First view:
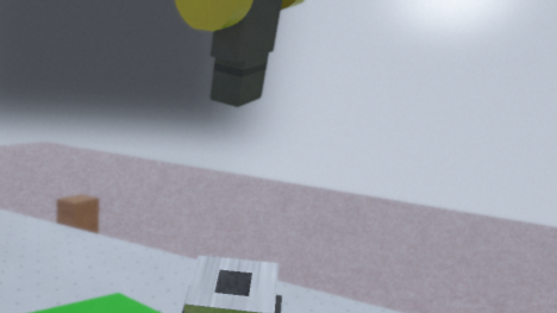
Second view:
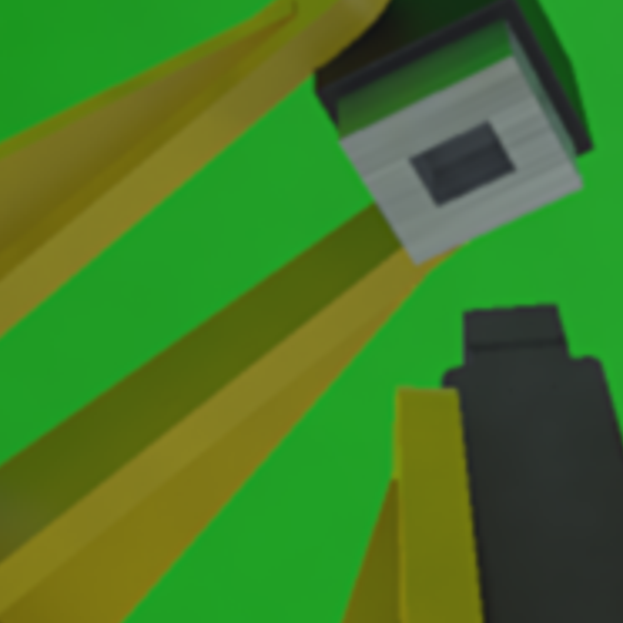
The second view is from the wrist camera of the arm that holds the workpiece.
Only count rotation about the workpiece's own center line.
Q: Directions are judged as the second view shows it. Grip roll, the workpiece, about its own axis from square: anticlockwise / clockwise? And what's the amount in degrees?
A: 4.1° anticlockwise
